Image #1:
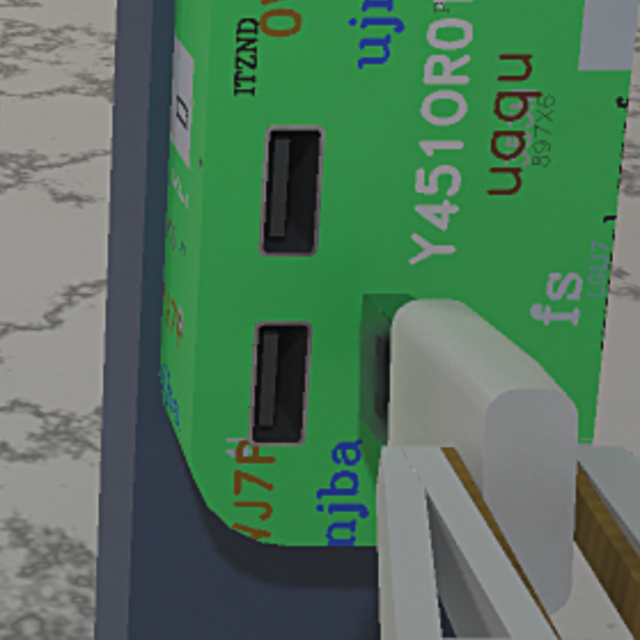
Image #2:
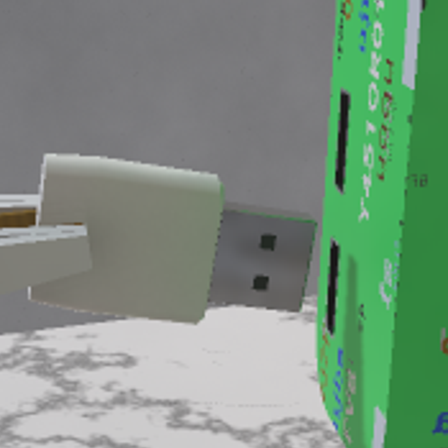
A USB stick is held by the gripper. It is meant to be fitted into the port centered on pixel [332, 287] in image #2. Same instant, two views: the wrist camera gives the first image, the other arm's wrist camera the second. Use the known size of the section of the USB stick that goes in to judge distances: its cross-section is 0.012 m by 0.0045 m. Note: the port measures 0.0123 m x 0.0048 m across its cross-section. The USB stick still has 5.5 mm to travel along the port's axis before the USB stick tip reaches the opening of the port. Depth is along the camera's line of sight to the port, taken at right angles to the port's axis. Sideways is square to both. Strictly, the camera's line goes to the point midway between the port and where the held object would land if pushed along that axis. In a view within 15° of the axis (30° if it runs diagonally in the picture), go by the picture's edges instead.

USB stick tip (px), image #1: (383, 355)
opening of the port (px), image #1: (280, 384)
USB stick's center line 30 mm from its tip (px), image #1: (514, 489)
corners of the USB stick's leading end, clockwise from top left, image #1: (361, 292), (410, 292), (406, 418), (357, 418)
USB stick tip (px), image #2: (305, 263)
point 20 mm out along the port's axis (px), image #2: (180, 286)
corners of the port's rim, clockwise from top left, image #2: (331, 238), (339, 248), (333, 337), (325, 325)
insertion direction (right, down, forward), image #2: [0.94, -0.02, 0.33]
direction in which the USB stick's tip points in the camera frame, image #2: [0.93, 0.10, 0.37]
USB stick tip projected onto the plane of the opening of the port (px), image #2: (348, 263)
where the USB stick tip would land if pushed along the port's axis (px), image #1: (365, 329)

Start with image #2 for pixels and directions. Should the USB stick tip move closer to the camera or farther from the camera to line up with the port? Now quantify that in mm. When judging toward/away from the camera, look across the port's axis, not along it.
farther, 9.2 mm

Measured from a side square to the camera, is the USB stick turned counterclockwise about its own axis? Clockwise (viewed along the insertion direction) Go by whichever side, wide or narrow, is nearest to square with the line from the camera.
no

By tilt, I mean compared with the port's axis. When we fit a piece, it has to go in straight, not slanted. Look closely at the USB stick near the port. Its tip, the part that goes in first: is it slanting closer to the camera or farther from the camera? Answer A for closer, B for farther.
B

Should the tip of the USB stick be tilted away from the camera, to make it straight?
No

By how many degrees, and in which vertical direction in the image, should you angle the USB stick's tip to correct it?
7° up

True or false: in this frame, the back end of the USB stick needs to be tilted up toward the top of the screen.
False
